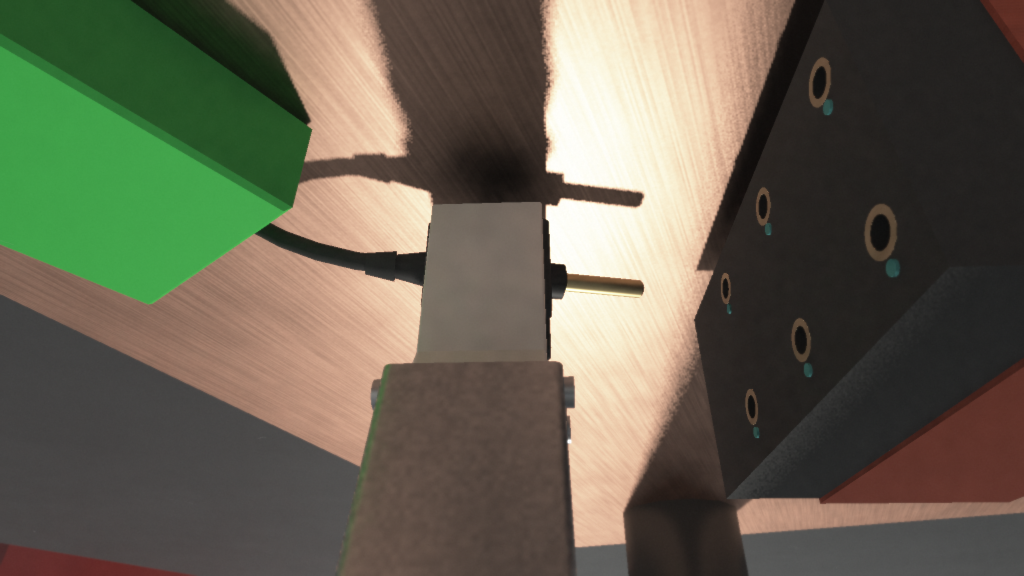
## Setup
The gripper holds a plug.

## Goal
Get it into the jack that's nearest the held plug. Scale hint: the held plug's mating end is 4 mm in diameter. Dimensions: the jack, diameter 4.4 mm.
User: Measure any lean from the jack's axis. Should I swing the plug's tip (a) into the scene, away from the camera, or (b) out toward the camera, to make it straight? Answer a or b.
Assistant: b
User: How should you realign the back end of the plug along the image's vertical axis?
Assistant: Tilt it down
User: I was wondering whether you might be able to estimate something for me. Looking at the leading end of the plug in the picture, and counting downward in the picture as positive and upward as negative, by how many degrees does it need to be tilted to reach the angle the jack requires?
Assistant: -6°
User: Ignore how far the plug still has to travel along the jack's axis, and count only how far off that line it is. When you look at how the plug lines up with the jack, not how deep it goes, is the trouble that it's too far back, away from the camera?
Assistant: Yes
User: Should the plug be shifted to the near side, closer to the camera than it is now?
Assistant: Yes
